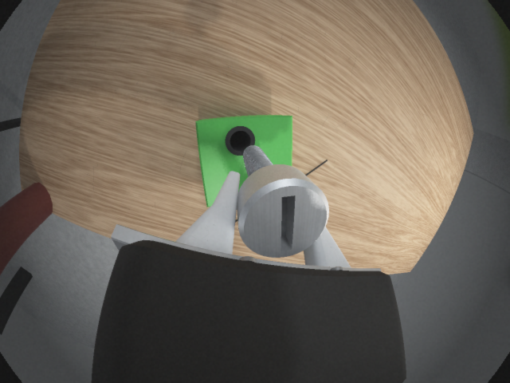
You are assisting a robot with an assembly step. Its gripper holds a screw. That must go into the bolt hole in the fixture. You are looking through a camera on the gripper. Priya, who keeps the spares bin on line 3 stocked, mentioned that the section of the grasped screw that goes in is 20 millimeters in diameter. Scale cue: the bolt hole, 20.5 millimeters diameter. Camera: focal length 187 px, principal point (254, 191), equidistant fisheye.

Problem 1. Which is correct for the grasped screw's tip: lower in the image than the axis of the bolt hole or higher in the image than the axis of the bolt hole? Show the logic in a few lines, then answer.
Tip at (252, 155), bolt hole at (240, 141)
Gap along the axis ≈ 9.3 mm
Pushed straight in, it lands at (250, 153)
Its miss has a component of 12.6 px down in the image
Scale that way ≈ 0.99 px/mm
Offset = 12.6 / 0.99 = 12.7 mm
=> Lower
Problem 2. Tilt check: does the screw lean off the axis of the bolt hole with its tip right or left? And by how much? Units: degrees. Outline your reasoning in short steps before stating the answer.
Tip at (252, 155)
50 mm back along its center line: (261, 171)
If it were straight, that would be at (268, 170)
The difference has a component of 7.0 px left
At about 1.36 px/mm, that's 7.0 / 1.36 = 5.1 mm
Its back end leans asin(5.1 / 50) = 6° that way, so its tip points right
=> 6° right
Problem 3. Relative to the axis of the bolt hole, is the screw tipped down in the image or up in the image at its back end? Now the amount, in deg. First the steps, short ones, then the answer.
Tip at (252, 155)
50 mm back along its center line: (261, 171)
If it were straight, that would be at (268, 170)
The difference has a component of 1.2 px down in the image
At about 1.35 px/mm, that's 1.2 / 1.35 = 0.9 mm
Its back end leans asin(0.9 / 50) = 1° that way, so its tip points up in the image
=> 1° down
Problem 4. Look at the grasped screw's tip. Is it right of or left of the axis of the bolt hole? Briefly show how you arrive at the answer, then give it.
Tip at (252, 155), bolt hole at (240, 141)
Gap along the axis ≈ 9.3 mm
Pushed straight in, it lands at (250, 153)
Its miss has a component of 10.4 px right
Scale that way ≈ 1.0 px/mm
Offset = 10.4 / 1.0 = 10.4 mm
=> Right
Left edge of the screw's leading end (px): (243, 155)
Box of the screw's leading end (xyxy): [243, 145, 262, 164]
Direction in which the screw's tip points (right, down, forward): [-0.13, -0.41, 0.90]
